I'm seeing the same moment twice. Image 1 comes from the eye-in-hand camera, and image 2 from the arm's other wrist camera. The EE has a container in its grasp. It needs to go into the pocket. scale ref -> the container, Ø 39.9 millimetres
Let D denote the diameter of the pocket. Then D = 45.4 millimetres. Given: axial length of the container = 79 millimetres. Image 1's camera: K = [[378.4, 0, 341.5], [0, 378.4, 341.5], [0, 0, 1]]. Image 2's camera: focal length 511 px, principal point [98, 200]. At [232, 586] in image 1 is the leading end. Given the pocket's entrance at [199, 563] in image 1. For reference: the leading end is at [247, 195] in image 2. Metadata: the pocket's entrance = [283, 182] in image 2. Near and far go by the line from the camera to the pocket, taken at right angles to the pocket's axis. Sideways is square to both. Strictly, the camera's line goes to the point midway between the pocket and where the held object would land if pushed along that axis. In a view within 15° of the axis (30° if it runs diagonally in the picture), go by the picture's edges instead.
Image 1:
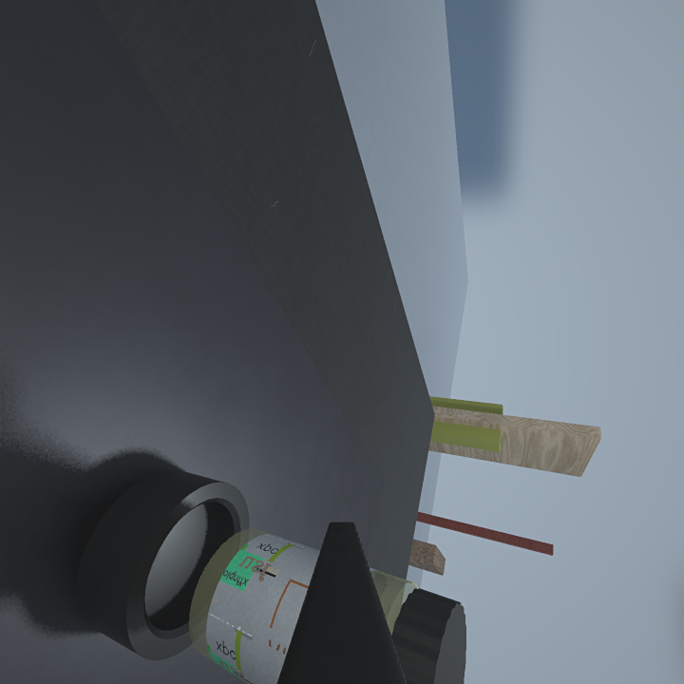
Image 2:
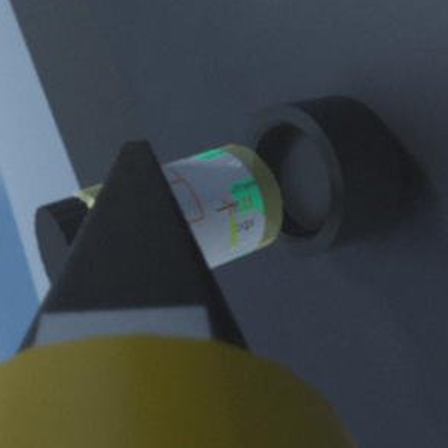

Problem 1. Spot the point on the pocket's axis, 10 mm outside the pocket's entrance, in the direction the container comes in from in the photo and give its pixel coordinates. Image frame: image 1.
[218, 571]
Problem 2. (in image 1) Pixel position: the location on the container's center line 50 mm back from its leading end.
[352, 642]
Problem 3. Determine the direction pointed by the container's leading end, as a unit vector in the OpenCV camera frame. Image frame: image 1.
[-0.86, 0.00, 0.51]
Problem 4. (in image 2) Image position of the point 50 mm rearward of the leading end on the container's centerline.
[133, 235]
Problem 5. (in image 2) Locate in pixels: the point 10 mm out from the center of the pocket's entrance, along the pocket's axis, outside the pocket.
[262, 187]
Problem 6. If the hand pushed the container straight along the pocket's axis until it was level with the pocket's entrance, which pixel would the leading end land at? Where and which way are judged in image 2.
[290, 185]
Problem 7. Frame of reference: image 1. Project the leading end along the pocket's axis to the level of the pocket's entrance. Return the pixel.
[191, 569]
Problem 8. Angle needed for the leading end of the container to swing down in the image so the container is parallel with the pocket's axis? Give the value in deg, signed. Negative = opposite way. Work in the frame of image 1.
+1
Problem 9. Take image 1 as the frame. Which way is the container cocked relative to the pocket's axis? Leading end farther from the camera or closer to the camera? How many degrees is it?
farther, 7 deg
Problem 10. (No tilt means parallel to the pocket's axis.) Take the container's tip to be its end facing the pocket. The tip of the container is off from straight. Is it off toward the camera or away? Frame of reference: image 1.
away
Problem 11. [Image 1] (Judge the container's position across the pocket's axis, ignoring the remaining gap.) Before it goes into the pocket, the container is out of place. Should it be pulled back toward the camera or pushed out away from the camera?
Pushed out
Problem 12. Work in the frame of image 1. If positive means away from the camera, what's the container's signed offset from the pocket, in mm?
-2.9 mm
